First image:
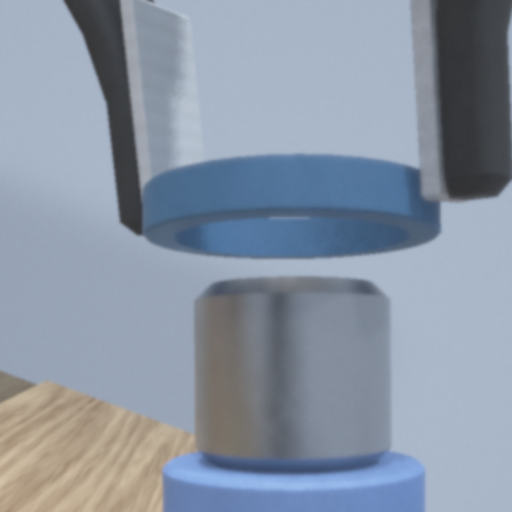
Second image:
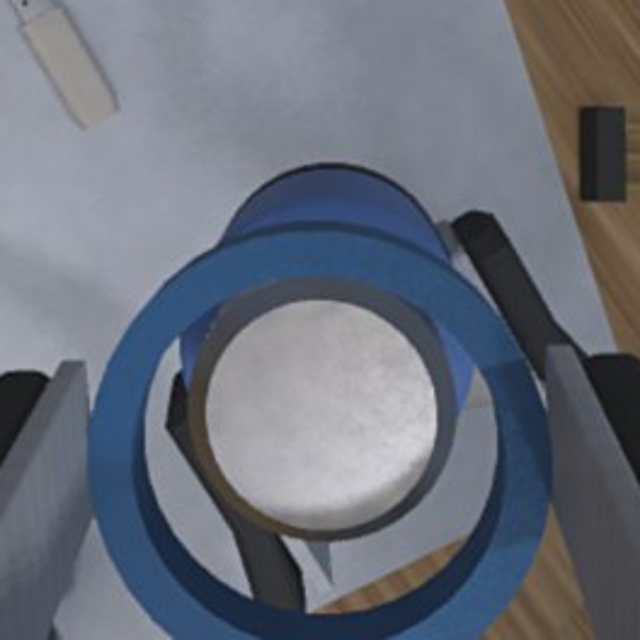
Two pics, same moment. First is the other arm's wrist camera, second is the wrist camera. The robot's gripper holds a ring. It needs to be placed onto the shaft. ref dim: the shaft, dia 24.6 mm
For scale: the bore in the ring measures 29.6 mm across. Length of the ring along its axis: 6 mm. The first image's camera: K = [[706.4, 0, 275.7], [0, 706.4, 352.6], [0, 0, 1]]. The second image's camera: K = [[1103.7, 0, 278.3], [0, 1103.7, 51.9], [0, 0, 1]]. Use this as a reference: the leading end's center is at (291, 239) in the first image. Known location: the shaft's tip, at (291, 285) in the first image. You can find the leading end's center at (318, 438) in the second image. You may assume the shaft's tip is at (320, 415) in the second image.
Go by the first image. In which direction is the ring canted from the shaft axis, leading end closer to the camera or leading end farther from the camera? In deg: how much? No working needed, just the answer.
0 deg
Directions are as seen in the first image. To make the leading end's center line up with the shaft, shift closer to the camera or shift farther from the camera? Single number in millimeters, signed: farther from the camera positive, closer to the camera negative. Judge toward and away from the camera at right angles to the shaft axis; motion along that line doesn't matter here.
0
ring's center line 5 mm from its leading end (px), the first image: (291, 200)
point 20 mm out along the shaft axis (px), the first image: (290, 126)
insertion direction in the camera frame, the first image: [0.01, 1.00, 0.00]
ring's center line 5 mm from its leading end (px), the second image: (317, 460)
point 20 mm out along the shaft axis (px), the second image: (313, 509)
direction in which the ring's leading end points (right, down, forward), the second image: [0.06, -0.01, 1.00]
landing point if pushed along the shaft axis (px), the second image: (320, 415)
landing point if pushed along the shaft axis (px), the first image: (291, 285)
